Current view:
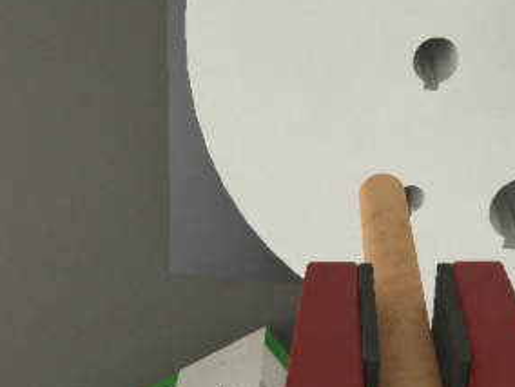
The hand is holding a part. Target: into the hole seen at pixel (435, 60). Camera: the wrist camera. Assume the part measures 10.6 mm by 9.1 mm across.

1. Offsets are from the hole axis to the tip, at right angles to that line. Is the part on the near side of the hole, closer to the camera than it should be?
No
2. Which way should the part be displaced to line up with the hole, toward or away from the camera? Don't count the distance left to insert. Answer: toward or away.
toward
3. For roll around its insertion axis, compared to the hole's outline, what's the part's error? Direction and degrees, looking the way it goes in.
Counterclockwise 6°
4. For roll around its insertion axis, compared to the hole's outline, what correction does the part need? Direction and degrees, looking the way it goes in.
Clockwise 6°
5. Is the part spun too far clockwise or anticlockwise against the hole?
anticlockwise
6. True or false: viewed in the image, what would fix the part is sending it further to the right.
True
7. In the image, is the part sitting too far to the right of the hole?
No
